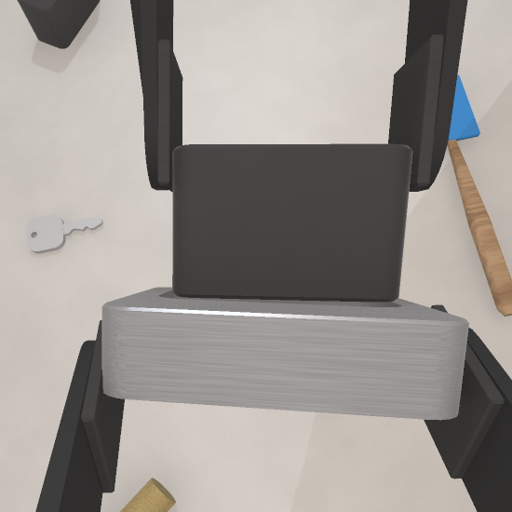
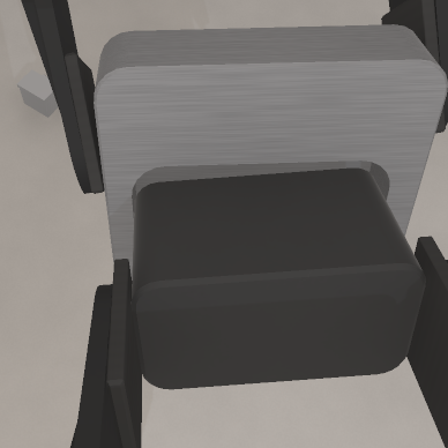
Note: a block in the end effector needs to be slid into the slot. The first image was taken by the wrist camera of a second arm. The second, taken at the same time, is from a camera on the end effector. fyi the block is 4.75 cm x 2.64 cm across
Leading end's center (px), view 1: [279, 293]
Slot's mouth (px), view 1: [275, 296]
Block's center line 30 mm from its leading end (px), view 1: [286, 155]
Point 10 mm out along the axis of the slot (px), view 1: [277, 252]
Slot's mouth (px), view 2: [258, 225]
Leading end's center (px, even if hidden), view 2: [254, 228]
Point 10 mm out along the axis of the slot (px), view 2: [264, 257]
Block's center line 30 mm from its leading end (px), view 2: [277, 333]
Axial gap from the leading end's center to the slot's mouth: 1 mm
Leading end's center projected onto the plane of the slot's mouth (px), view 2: [253, 225]
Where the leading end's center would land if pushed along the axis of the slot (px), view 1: [279, 297]

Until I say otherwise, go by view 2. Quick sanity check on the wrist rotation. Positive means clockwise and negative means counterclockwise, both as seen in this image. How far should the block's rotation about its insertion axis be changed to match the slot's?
2.5°

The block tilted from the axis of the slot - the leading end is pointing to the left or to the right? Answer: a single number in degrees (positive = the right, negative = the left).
-1.2

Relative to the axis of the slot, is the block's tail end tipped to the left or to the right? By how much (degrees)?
Right, 1.2 deg

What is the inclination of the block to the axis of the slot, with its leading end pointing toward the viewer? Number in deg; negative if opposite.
-2.2

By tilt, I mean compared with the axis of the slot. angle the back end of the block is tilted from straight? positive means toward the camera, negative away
+2.2°
